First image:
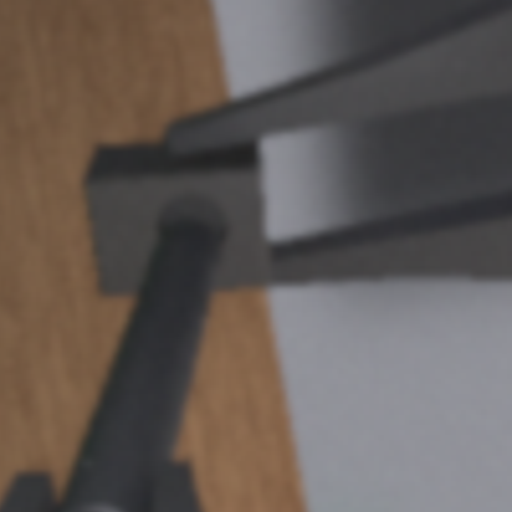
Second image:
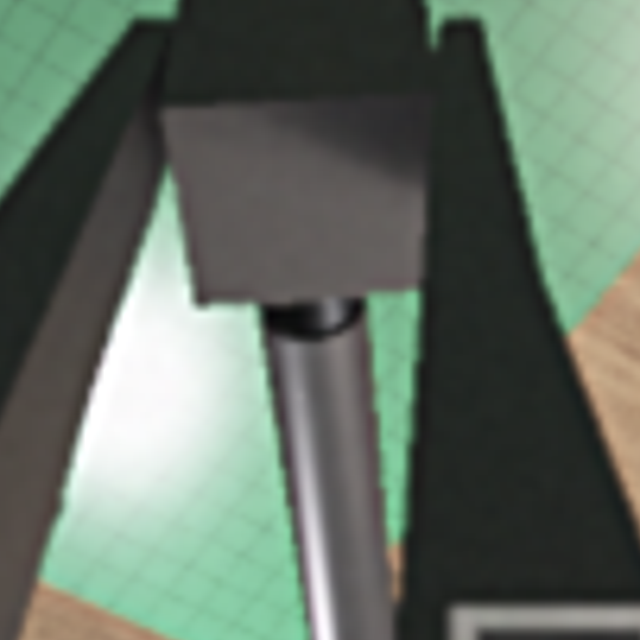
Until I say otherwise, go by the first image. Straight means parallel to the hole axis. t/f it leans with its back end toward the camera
false
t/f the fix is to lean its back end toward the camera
true
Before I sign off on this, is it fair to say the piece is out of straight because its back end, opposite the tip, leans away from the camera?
Yes
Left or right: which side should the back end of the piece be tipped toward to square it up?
Right
